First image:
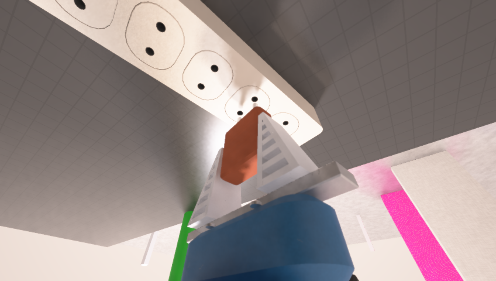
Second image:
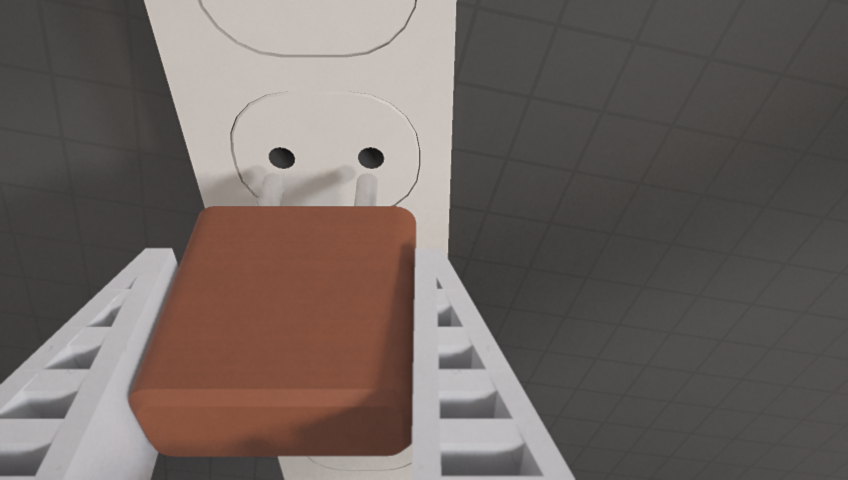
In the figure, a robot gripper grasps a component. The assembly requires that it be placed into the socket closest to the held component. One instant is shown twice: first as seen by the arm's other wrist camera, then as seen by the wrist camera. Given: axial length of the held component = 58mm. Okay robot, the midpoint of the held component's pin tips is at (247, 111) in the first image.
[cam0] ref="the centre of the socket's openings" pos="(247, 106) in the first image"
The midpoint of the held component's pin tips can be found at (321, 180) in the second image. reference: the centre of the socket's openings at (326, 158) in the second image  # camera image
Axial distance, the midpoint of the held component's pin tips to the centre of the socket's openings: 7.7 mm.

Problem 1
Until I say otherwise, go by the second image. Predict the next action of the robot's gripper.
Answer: It's lined up and straight, so guide it straight in.
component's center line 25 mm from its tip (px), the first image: (247, 133)
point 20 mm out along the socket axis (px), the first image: (247, 121)
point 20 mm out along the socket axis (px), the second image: (315, 219)
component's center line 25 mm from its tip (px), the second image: (305, 266)
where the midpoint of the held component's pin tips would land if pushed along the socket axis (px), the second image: (325, 158)
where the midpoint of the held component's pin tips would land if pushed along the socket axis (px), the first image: (247, 106)
